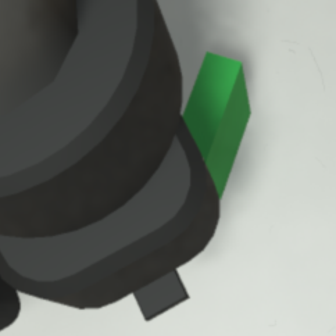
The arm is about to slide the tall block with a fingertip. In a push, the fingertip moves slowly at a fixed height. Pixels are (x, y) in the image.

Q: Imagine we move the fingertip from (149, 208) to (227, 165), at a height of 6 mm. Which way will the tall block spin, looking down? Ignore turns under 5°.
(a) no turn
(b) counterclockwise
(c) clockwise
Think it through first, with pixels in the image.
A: In the image, it goes mostly right.
The center of mass is at (214, 130). Projected to the push's height, it's at (220, 147).
The push's line passes below the center of mass.
Pushing right, below the center of mass, turns it counterclockwise.
Answer: b
